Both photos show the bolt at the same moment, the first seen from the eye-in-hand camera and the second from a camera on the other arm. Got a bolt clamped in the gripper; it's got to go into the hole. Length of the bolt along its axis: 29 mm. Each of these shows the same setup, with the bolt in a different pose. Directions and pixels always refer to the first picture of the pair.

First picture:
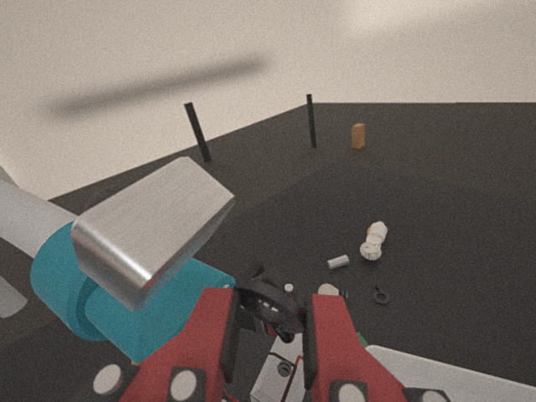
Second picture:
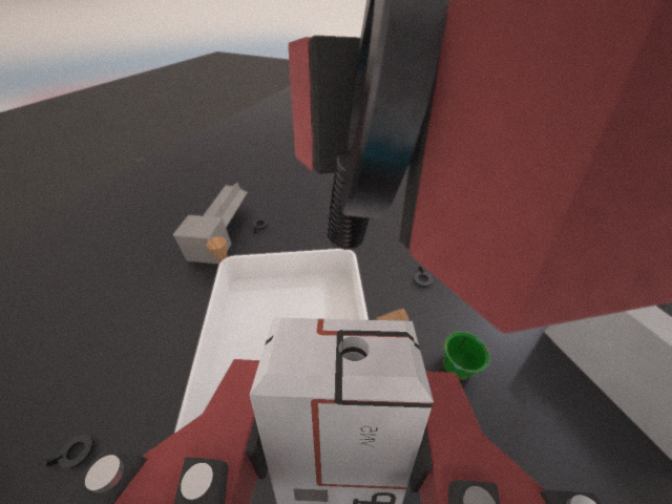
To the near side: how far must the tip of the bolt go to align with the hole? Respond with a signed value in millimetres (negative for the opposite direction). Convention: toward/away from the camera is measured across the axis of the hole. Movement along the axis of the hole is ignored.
2.2

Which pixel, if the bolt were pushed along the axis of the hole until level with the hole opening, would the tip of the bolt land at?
(284, 361)

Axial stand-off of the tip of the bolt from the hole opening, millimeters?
22.2 mm

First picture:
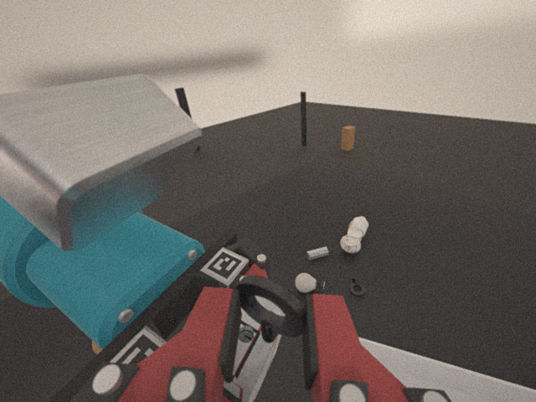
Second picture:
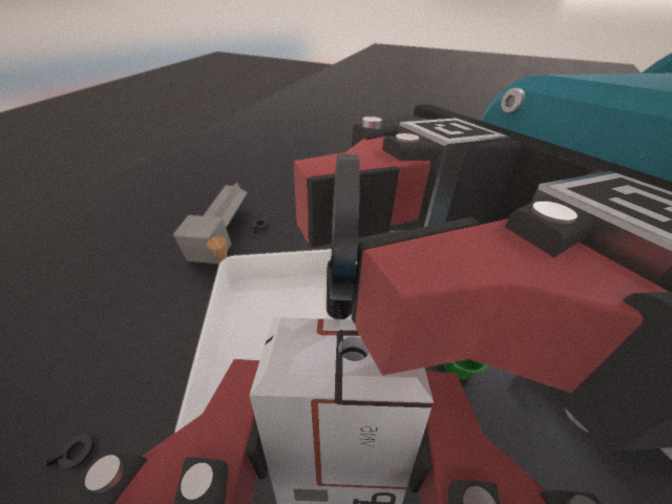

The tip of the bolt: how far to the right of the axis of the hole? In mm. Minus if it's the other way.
7.4

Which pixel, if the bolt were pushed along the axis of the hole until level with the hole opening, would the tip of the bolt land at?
(268, 337)

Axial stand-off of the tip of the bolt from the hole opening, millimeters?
2.2 mm
